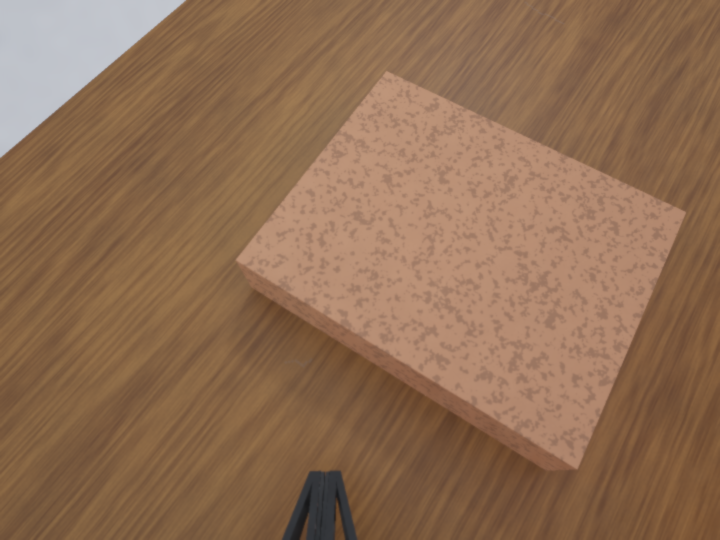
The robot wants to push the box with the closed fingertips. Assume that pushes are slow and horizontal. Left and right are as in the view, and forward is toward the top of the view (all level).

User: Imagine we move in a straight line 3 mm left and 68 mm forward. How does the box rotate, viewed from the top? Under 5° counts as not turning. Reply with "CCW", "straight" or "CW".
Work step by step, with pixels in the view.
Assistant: The push goes from [325, 478] to [322, 254].
In the view, it goes mostly up.
The center of mass is at [458, 251].
The push's line passes left of the center of mass.
Pushing up, left of the center of mass, turns it clockwise.
Answer: CW

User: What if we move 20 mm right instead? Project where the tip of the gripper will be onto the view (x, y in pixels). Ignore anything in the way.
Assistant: [396, 478]
